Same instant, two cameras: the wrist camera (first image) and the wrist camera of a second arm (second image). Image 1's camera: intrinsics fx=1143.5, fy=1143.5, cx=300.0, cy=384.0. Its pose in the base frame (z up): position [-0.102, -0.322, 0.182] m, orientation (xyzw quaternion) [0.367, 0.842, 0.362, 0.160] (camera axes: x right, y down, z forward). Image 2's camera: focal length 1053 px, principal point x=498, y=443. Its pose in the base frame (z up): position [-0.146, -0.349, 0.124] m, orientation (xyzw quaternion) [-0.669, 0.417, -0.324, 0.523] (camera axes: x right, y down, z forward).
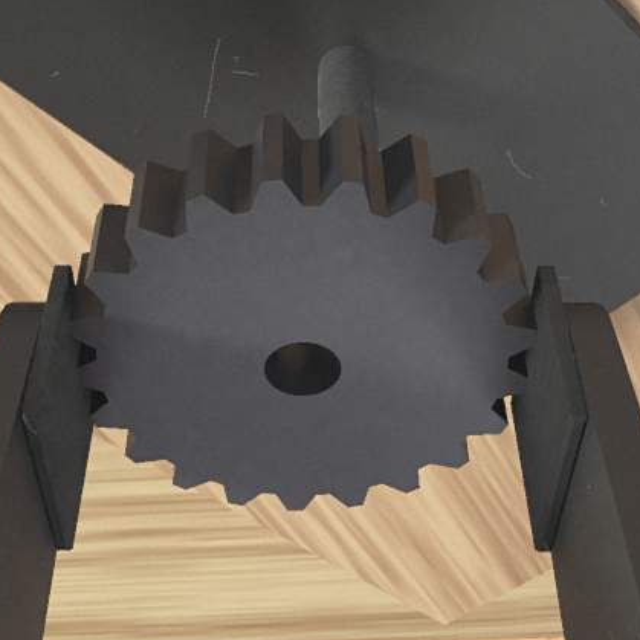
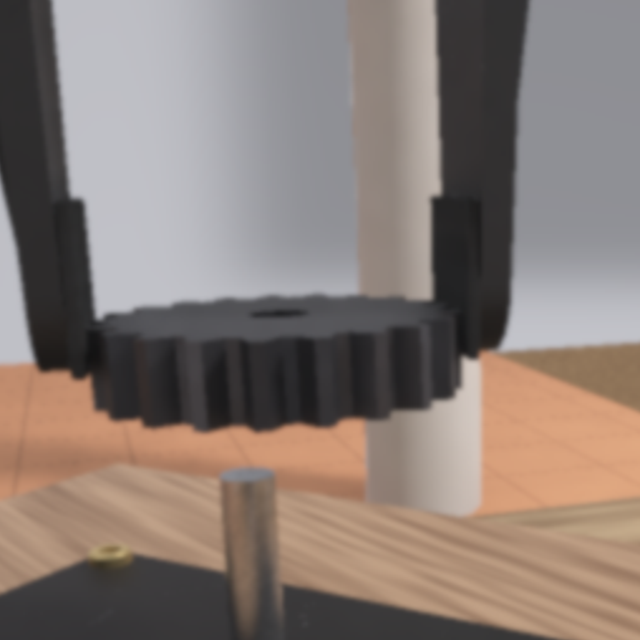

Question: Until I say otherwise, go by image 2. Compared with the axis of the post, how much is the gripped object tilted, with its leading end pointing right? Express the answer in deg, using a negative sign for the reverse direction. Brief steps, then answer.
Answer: Leading end at x=283, y=390
10 mm back along its center line: x=278, y=308
If it were straight, that would be at x=279, y=308
The difference has a component of 1.0 px left
At about 8.59 px/mm, that's 1.0 / 8.59 = 0.1 mm
Its back end leans asin(0.1 / 10) = 1° that way, so its leading end points right
Answer: 1
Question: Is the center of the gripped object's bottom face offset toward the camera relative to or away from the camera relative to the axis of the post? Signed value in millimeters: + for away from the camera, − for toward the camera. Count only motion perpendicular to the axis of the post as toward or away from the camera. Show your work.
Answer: Image 2: leading end at x=283, y=390, post at x=247, y=474
Image 1: leading end at x=301, y=301, post at x=352, y=215
Let g be the gap along the axis, d the offset away from image 2's camera, and s the offset to the right in image 2
s ≈ 4.8 mm
In image 2 it looks 9.8 mm out along the axis: 0.96 g + 0.26 d - 0.01 s = 9.8
In image 1 it looks 8.2 mm out along the axis: 0.62 g + 0.78 d - 0.1 s = 8.2
Solving: g = 9.2 mm, d = 3.8 mm
Answer: 3.8
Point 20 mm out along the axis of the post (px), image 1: x=358, y=354
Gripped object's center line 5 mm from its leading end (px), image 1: x=302, y=337
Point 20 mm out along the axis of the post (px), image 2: x=236, y=305
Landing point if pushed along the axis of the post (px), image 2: x=287, y=463
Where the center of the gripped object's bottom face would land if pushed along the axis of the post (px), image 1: x=302, y=242
